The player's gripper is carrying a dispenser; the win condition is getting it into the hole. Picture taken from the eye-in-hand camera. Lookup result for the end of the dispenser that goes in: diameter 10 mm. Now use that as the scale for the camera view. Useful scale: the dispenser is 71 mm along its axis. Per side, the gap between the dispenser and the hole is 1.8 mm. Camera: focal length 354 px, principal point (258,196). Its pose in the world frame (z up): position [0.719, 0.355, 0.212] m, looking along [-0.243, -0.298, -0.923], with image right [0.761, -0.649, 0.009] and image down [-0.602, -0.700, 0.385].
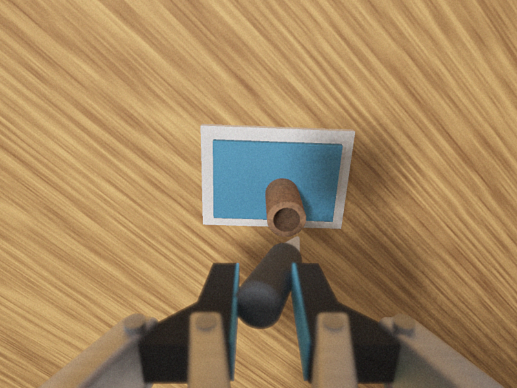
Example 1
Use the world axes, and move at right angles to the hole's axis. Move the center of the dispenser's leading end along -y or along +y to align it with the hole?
-y
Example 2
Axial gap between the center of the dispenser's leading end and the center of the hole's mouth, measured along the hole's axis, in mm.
25.5 mm
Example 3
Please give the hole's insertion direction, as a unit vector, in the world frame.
[0.00, 0.00, -1.00]
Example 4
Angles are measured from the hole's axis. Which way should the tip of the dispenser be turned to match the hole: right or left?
Left
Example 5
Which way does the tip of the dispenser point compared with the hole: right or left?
Right
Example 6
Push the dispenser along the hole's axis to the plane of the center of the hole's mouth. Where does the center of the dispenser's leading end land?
(291,213)
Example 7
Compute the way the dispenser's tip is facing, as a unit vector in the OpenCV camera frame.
[0.24, -0.12, 0.96]
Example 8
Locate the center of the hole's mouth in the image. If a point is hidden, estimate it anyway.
(286,219)
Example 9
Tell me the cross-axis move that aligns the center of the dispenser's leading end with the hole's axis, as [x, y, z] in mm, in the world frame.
[-4.2, -1.2, 0.0]
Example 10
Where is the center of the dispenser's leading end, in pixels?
(297,238)
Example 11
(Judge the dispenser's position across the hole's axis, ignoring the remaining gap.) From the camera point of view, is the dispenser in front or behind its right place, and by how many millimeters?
In front, 3.0 mm
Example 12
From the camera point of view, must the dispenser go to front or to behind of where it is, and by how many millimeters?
To behind, 3.0 mm
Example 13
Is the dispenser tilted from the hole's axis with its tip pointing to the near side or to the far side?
Far side
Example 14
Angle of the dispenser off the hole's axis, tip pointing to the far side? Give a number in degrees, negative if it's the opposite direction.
18
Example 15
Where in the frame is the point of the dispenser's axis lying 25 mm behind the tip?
(287,254)
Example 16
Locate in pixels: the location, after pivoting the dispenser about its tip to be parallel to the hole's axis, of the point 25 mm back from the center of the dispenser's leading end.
(304,272)
